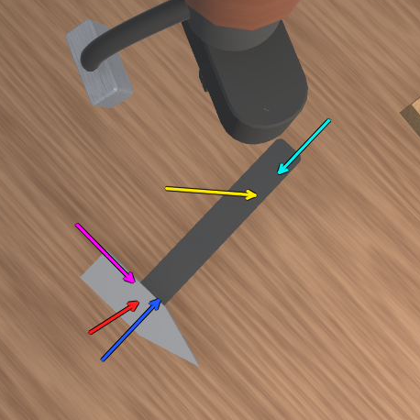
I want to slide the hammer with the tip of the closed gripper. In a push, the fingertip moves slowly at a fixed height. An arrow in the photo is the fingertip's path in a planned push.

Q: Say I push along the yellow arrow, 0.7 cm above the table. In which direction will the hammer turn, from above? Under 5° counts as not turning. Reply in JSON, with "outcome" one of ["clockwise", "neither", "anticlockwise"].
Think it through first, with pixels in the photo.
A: The push goes from (166, 188) to (254, 195).
In the photo, it goes mostly right.
The center of mass is at (143, 296).
The push's line passes above the center of mass.
Pushing right, above the center of mass, turns it clockwise.
Answer: {"outcome": "clockwise"}
